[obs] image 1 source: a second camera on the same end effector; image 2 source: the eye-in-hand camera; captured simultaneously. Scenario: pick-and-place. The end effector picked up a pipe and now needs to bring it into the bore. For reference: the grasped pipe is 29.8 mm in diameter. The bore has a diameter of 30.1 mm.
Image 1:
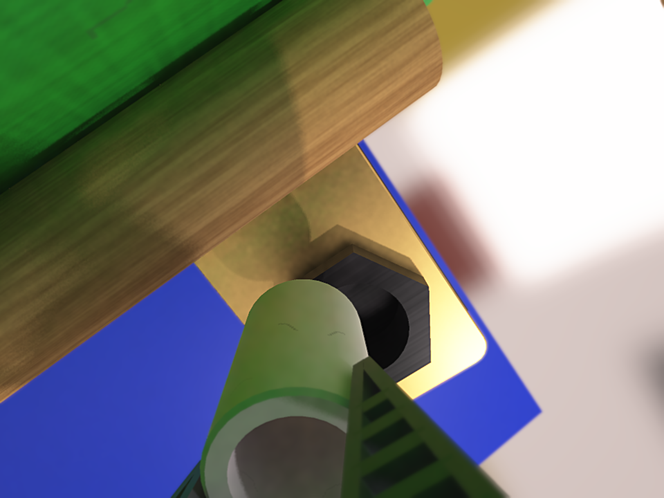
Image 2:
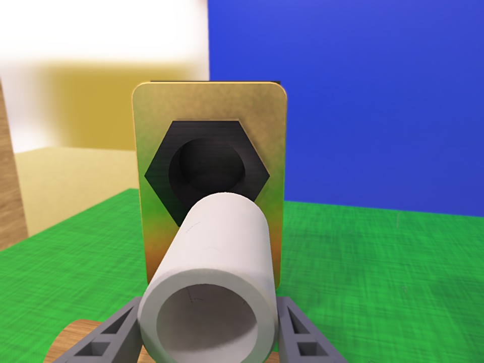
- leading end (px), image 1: (303, 334)
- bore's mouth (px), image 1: (359, 330)
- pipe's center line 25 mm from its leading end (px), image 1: (300, 387)
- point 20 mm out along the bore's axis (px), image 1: (363, 364)
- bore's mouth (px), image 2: (207, 176)
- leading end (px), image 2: (225, 233)
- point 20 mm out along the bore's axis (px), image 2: (201, 191)
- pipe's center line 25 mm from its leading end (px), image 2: (218, 269)
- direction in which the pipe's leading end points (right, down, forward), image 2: [0.03, -0.25, 0.97]
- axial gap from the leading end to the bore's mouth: 19.5 mm
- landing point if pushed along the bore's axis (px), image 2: (228, 213)
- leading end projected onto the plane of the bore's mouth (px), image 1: (307, 305)

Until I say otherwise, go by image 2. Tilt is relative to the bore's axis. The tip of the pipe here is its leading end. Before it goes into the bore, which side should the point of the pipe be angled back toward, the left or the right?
It should be angled back toward the left.

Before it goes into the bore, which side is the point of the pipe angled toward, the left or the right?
It's angled toward the right.

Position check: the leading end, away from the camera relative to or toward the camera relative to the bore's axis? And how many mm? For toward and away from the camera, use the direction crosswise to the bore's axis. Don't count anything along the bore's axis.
13.4 mm away

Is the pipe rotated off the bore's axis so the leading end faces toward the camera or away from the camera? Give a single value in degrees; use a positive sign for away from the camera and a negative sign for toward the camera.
0.5

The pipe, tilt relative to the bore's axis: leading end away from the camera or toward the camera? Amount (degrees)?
0.5° away

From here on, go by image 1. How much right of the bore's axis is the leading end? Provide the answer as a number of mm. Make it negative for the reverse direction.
-15.4

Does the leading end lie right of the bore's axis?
no

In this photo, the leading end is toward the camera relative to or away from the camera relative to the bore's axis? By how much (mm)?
8.3 mm toward

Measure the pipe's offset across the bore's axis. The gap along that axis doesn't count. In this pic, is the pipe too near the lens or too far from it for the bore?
Too near
